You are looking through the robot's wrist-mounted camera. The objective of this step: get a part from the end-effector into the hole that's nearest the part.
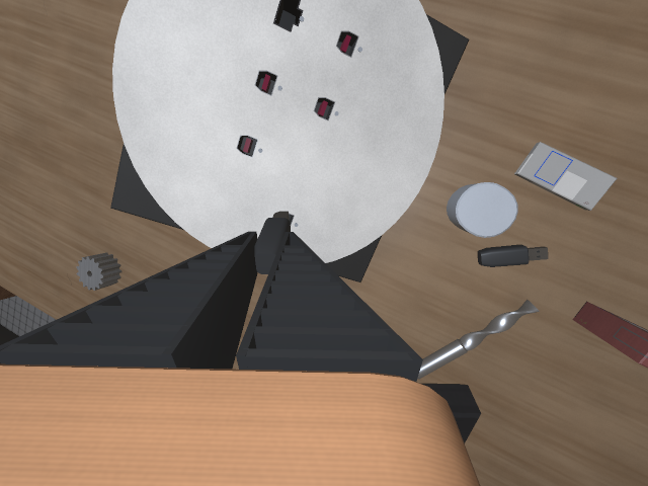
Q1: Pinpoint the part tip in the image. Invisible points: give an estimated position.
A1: [281, 218]

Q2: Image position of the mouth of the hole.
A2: [284, 220]

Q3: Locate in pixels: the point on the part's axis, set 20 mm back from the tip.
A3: [275, 237]

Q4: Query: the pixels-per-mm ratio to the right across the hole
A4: 1.9

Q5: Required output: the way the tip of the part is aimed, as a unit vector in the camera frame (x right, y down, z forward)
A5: [0.02, -0.50, 0.87]

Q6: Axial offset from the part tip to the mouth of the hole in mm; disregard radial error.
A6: Unclear from nearly end-on: roughly 0 to 8 mm. A look from the side would help.

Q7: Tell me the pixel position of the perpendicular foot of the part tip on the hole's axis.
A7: [284, 221]

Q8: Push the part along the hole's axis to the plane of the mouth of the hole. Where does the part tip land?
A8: [281, 216]

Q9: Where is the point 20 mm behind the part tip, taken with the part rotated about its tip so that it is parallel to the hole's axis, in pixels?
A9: [282, 228]

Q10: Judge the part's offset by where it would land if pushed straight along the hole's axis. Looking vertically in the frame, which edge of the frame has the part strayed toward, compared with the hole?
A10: The top edge

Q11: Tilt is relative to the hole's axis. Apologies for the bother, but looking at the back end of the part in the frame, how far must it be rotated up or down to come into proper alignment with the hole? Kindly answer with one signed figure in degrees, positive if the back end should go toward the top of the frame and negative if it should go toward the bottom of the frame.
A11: +13°

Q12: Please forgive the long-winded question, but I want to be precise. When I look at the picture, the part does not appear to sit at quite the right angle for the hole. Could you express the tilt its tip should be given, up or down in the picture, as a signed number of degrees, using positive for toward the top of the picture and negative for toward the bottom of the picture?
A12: -13°

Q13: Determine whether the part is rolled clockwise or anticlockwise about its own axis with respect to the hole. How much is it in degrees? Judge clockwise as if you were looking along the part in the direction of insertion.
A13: 22 deg anticlockwise

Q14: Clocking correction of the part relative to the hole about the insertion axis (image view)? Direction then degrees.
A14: CW 22 deg

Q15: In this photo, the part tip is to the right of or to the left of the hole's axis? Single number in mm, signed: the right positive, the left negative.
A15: -1.1

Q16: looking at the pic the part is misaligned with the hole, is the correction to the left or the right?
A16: to the right

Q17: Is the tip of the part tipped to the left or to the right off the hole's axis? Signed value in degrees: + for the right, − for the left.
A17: 9
